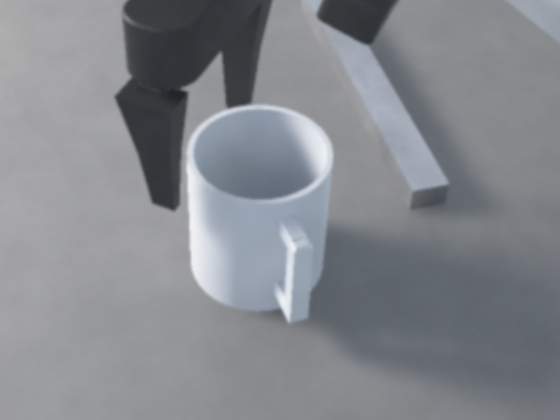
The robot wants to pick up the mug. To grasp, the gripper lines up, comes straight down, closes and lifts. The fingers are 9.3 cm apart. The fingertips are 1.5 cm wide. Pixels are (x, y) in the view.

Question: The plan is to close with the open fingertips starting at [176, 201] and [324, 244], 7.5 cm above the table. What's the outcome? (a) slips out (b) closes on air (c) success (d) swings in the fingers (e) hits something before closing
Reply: c
